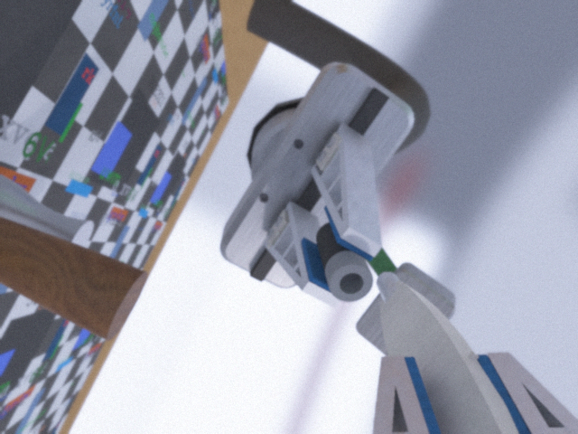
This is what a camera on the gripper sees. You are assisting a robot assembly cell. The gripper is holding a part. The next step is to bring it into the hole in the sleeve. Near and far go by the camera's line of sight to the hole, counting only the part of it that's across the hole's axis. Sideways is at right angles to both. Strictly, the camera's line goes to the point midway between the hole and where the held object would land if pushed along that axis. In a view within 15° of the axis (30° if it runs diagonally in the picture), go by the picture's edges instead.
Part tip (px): [386, 281]
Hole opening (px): [351, 283]
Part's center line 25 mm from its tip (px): [412, 328]
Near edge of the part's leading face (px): [382, 272]
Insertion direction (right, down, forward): [-0.06, -0.38, 0.92]
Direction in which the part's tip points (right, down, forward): [-0.04, -0.33, 0.94]
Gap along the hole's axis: 5.1 mm
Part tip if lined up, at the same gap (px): [354, 292]
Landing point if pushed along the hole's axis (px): [382, 273]

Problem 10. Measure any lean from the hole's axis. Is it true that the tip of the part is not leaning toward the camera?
Yes

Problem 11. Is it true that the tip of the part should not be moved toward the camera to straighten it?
No
